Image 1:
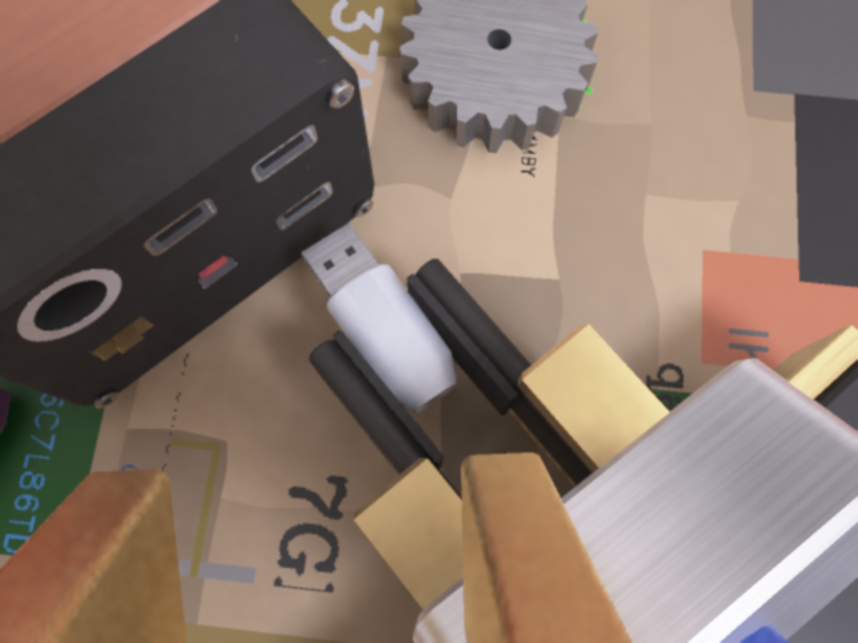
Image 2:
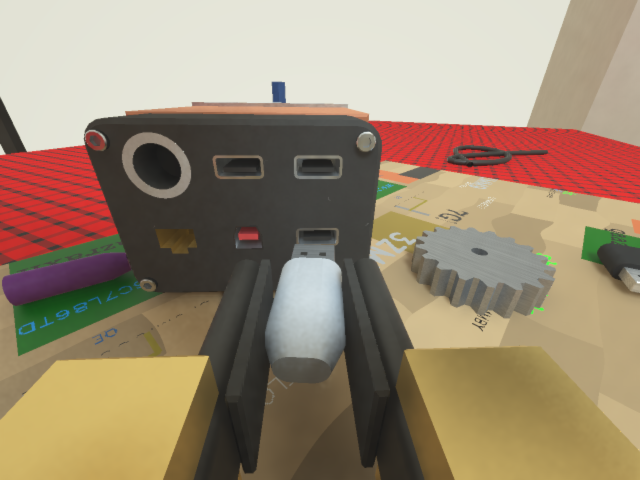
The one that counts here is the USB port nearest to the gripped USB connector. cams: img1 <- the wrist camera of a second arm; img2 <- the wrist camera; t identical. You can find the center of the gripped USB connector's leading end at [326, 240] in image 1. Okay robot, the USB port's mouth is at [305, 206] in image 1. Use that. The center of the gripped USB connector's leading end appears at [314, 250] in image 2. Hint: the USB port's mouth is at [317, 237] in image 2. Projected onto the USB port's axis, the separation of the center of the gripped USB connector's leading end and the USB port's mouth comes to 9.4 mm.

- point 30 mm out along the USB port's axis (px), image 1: [392, 309]
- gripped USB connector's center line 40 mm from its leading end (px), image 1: [433, 394]
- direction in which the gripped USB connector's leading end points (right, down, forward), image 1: [-0.57, -0.79, 0.22]
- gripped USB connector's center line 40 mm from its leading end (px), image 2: [301, 366]
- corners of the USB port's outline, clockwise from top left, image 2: [298, 230], [336, 229], [336, 243], [298, 244]
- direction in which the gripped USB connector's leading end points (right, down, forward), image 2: [0.04, -0.47, 0.88]
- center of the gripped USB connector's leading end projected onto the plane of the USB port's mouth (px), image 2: [313, 236]
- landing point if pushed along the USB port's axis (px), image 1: [299, 209]
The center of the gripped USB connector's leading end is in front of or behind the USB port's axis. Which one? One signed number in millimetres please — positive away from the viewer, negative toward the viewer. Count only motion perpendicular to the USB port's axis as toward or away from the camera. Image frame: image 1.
0
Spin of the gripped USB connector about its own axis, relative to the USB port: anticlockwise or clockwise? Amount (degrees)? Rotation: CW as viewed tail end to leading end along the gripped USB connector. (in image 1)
0 degrees
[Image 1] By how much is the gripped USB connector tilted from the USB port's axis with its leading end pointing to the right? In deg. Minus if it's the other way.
+5
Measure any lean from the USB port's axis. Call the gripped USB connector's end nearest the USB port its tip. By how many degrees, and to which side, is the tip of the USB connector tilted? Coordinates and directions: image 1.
5° to the right
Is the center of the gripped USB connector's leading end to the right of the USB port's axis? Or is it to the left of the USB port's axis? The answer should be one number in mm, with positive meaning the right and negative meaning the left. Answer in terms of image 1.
-1
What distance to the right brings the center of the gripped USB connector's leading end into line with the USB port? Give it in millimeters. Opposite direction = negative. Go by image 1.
+1
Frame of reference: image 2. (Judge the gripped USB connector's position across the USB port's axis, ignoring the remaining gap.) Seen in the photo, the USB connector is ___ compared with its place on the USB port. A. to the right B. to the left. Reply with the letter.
B
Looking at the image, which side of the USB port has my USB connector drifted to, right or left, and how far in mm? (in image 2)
Left, 1 mm
